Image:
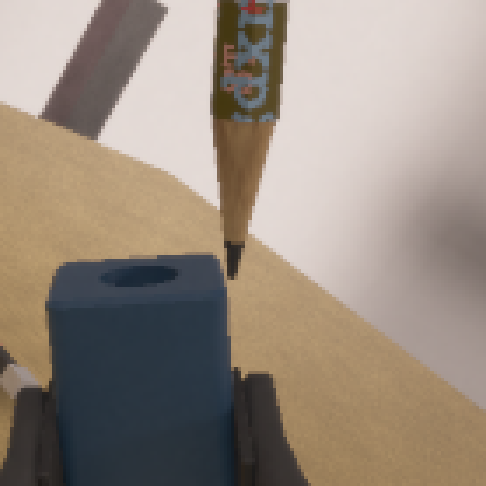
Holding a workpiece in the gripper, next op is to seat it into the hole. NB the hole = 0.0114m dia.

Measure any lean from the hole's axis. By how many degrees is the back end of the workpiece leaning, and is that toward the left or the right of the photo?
6°, toward the right.
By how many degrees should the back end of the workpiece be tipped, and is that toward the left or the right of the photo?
6°, toward the left.
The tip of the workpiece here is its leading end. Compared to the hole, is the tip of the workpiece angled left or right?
Left.
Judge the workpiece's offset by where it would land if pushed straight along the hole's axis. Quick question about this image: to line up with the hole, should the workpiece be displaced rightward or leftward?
It should be displaced leftward.
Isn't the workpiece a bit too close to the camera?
Yes
